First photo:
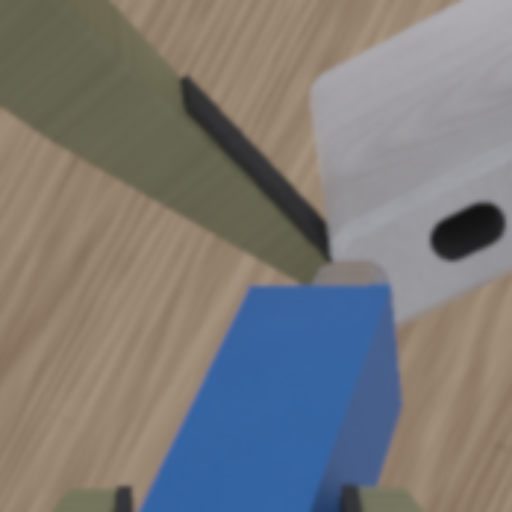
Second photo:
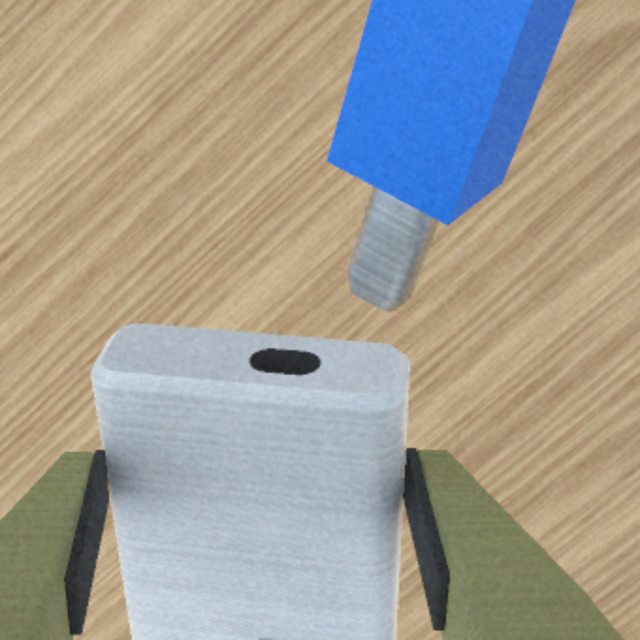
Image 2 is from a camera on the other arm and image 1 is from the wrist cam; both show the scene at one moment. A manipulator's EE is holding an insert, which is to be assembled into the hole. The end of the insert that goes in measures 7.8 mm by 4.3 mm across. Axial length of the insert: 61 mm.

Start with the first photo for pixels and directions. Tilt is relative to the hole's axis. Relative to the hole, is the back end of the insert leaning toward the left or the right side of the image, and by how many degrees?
Toward the left side, 15 degrees
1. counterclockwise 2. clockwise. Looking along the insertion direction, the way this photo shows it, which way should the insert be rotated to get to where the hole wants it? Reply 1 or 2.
1
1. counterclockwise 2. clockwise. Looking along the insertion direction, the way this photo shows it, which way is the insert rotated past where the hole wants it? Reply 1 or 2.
2
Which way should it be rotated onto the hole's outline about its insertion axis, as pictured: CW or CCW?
CCW
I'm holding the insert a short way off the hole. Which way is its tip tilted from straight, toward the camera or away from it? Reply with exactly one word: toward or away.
toward
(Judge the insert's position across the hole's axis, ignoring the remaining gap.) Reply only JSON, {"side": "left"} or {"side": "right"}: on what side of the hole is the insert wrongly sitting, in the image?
{"side": "left"}
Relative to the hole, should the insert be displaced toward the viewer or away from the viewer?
Away from the viewer
